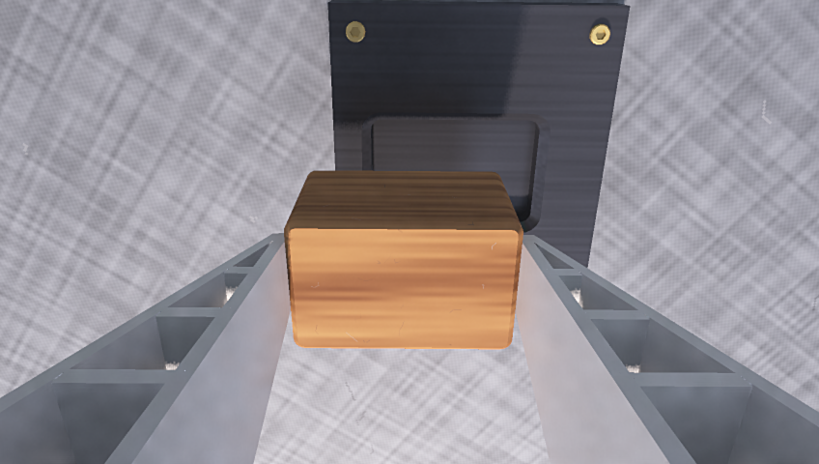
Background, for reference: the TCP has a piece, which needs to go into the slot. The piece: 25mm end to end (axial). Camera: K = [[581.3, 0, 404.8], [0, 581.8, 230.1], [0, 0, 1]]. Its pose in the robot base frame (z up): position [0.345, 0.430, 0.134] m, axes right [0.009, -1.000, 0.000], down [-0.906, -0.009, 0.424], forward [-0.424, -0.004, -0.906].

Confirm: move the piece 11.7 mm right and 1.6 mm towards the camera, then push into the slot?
Yes. It's already straight, so go ahead.

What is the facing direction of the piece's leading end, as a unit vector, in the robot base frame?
[0.00, 0.00, -1.00]

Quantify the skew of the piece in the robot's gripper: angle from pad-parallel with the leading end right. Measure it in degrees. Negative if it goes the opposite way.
0

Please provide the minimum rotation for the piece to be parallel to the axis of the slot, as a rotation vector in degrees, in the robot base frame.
[0, 0, 0]

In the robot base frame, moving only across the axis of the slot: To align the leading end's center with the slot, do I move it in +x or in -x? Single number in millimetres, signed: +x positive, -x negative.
3.1

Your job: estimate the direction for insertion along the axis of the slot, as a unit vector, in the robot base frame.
[0.00, 0.00, -1.00]

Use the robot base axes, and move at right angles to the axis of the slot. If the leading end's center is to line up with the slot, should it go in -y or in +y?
-y

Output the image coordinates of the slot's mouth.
[453, 175]

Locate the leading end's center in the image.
[403, 226]

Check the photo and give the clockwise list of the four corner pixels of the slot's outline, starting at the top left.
[370, 121], [542, 122], [531, 225], [371, 224]

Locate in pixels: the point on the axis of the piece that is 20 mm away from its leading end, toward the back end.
[403, 277]

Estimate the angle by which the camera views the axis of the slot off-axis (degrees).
20°

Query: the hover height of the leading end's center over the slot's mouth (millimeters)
21.4 mm

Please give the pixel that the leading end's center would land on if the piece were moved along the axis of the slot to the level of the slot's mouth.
[404, 187]
